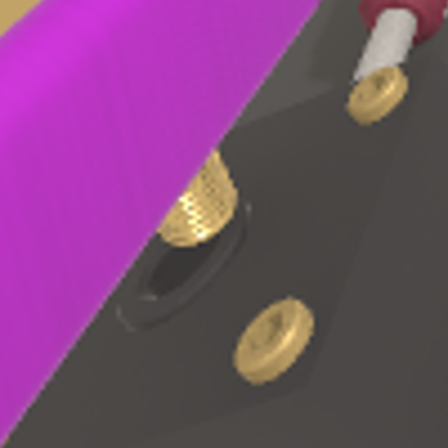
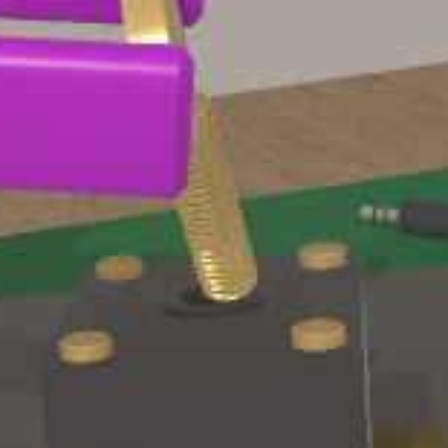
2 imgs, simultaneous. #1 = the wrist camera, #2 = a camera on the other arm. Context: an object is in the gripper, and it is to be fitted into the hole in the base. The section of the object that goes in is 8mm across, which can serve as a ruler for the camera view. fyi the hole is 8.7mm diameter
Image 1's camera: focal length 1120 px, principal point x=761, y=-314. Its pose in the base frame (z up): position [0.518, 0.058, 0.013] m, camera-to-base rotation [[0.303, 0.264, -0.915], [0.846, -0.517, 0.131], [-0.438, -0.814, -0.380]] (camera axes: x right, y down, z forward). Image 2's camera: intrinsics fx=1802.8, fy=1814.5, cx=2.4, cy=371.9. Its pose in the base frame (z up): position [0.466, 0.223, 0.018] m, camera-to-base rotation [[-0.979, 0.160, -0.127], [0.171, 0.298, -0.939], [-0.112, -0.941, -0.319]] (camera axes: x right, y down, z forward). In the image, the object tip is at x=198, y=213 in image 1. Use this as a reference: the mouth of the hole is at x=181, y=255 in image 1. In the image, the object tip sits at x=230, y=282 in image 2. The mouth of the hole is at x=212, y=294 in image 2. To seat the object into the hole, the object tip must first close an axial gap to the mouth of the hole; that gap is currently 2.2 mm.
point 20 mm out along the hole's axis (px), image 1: x=55, y=132
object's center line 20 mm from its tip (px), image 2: x=196, y=168
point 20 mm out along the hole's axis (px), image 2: x=201, y=151
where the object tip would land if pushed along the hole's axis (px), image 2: x=231, y=298
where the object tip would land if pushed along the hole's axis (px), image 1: x=211, y=226
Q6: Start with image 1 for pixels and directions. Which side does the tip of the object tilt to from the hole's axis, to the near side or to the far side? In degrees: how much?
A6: 24.1° to the far side
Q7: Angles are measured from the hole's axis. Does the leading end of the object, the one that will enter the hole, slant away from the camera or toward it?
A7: away
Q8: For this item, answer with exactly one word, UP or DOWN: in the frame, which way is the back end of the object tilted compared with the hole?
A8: UP
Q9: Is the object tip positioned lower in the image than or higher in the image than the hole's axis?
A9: higher
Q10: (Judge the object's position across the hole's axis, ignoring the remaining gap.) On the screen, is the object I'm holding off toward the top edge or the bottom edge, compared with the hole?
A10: top
